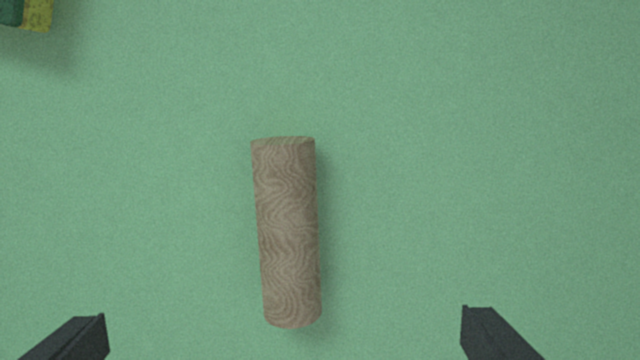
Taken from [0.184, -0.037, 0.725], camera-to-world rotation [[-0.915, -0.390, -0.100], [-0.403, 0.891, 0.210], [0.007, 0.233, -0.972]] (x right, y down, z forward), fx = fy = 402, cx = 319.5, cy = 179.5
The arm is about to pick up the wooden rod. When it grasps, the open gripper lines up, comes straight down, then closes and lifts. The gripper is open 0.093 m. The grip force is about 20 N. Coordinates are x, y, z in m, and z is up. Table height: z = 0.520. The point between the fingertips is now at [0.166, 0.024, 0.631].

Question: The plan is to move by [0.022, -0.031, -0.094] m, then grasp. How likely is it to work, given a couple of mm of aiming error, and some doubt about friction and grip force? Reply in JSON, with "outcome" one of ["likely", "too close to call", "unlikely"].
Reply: {"outcome": "likely"}
